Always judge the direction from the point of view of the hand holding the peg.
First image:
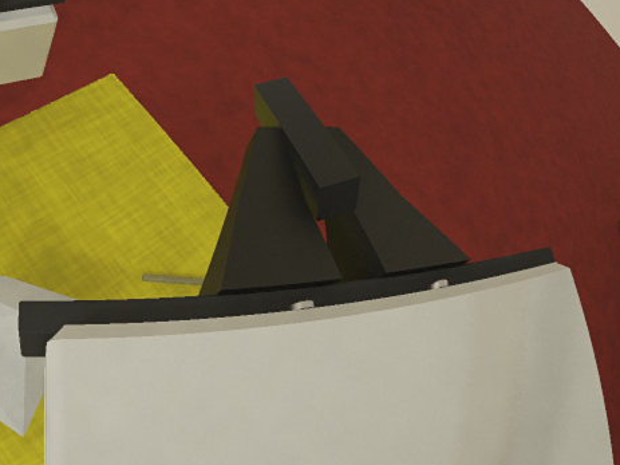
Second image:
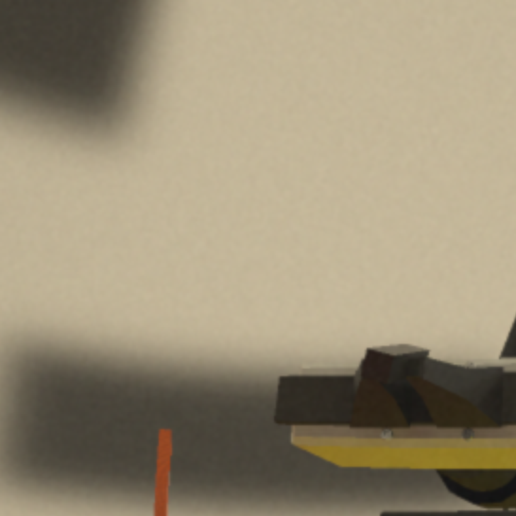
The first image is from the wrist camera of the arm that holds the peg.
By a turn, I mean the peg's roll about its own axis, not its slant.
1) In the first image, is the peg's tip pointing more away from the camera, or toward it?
away
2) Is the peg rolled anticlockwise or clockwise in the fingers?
anticlockwise
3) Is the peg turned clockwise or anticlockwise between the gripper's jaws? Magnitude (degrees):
anticlockwise, 16 degrees
